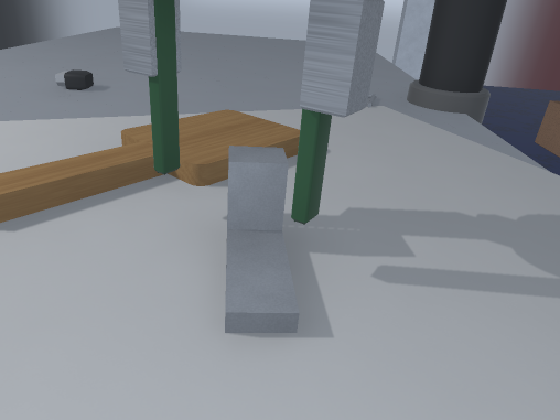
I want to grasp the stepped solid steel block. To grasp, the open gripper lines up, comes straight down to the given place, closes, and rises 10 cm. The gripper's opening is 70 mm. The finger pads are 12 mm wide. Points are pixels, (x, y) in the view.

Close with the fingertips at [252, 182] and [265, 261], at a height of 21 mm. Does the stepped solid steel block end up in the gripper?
Yes.
